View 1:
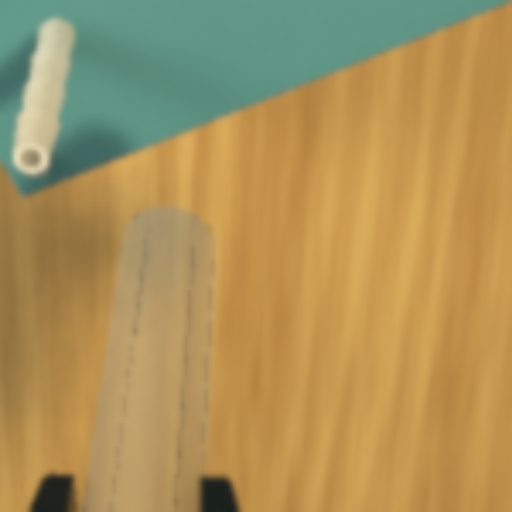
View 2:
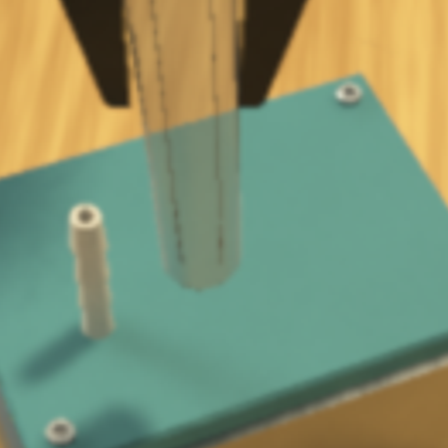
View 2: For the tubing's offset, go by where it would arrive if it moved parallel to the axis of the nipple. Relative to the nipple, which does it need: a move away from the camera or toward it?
away

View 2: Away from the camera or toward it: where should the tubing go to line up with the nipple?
Away from it

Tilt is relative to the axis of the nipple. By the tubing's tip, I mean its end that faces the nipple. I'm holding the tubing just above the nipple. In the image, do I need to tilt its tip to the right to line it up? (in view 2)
No

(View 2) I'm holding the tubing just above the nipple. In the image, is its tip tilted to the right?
Yes

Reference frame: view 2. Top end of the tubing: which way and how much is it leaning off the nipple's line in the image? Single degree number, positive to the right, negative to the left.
-5°

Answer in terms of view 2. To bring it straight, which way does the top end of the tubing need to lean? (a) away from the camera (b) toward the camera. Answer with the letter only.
a

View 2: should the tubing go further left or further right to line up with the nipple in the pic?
further left

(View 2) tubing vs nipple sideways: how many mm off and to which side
14.4 mm, right
